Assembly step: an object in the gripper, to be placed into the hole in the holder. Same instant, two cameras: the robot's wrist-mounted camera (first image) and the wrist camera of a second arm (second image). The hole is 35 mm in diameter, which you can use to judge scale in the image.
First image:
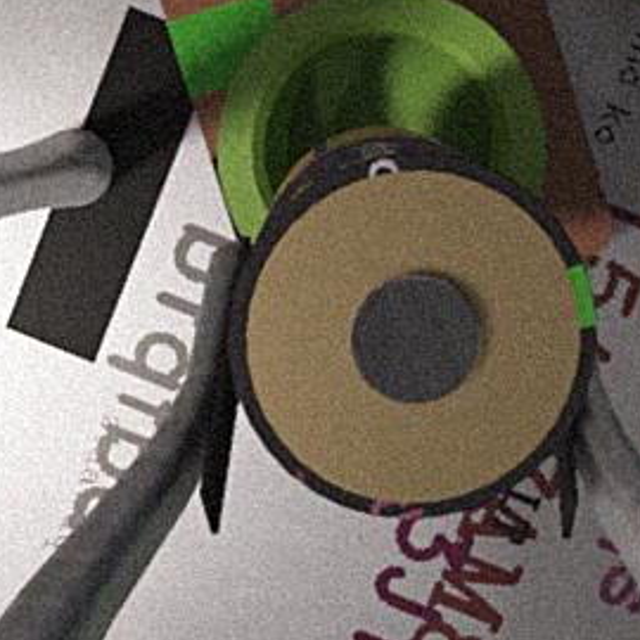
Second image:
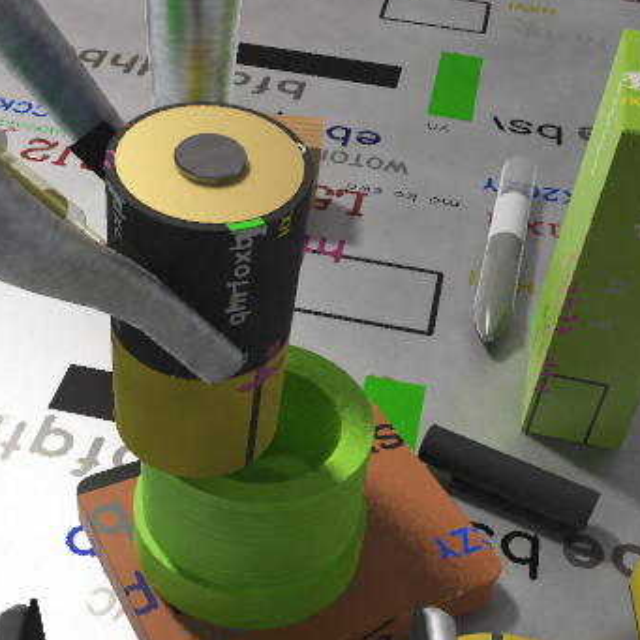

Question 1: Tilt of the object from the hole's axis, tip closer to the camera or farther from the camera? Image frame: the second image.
farther
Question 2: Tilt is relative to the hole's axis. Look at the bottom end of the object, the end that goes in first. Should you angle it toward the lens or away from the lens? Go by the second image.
toward
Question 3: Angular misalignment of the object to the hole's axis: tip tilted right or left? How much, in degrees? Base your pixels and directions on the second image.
left, 1°
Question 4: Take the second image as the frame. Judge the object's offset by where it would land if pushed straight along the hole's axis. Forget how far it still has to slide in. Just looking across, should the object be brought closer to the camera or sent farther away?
farther away
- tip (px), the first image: [381, 239]
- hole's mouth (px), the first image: [381, 151]
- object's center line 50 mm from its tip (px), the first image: [406, 311]
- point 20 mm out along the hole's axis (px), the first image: [373, 161]
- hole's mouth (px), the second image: [257, 415]
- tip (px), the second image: [195, 414]
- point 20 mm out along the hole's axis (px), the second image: [263, 340]
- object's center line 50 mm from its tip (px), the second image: [207, 217]
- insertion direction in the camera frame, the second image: [-0.05, 0.68, 0.74]
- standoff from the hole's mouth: 1.6 mm
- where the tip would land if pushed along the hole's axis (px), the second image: [195, 420]
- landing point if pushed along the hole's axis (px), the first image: [381, 237]
